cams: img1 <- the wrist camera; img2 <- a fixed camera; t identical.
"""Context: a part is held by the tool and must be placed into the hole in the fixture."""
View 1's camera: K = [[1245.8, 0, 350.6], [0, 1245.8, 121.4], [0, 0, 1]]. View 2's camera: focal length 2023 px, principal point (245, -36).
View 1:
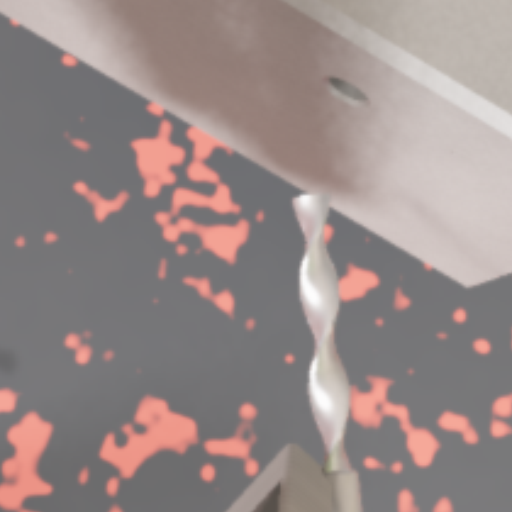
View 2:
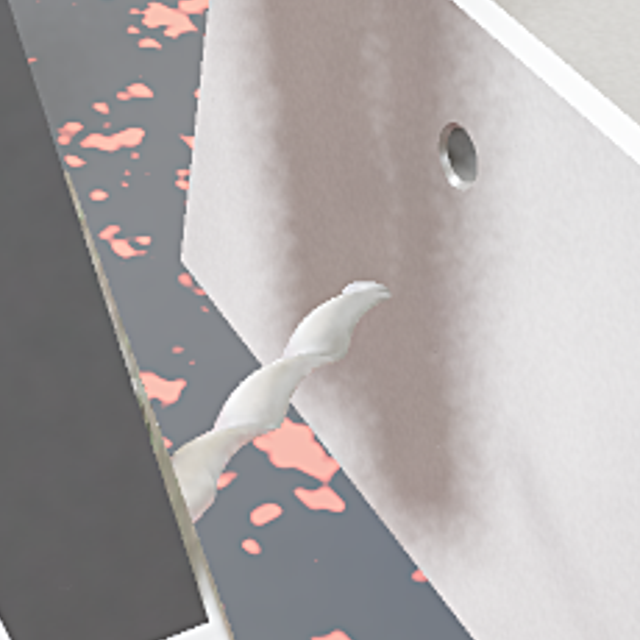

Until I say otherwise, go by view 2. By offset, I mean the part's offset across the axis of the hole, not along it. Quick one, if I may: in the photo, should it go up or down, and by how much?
Up, 11.1 mm

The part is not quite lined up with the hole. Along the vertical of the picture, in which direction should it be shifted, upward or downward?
Upward

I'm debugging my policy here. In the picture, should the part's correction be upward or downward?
Upward

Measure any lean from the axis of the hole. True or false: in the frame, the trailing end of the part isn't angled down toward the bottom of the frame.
False

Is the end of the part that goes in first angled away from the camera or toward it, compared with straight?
away

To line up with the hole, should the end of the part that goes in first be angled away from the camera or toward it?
toward

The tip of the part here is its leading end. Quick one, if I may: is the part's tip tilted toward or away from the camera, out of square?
Away

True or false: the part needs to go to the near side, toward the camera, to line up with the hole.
True

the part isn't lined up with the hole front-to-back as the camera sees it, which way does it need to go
forward, toward the camera

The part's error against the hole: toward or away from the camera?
Away
